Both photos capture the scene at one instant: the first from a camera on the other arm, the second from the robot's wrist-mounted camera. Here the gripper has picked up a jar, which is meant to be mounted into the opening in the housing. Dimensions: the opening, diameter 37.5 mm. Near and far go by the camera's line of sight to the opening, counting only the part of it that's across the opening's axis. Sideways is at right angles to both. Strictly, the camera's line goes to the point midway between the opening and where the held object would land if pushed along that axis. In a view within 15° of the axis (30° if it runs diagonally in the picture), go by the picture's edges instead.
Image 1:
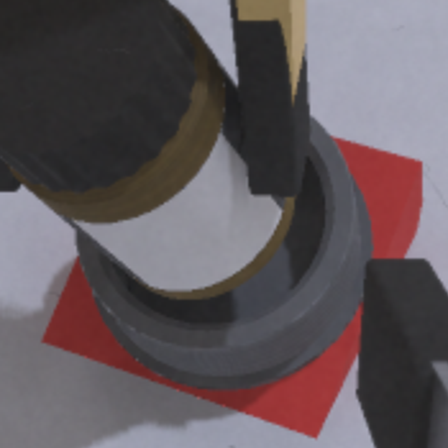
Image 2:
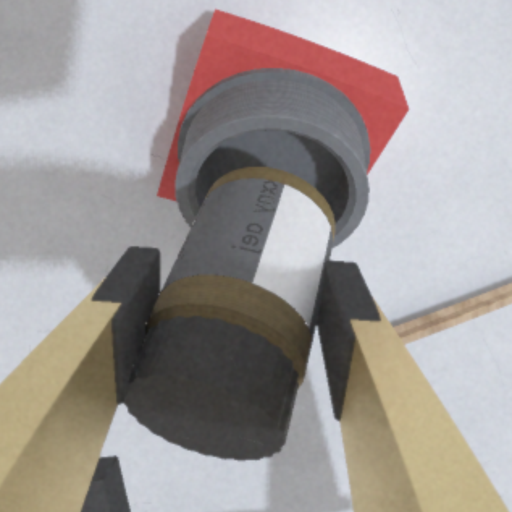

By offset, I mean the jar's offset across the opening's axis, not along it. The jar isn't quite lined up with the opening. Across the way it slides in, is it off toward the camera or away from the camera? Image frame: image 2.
away
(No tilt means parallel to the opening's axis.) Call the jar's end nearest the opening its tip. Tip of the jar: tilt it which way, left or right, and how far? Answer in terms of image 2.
11° to the left
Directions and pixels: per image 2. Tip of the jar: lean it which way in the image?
Left
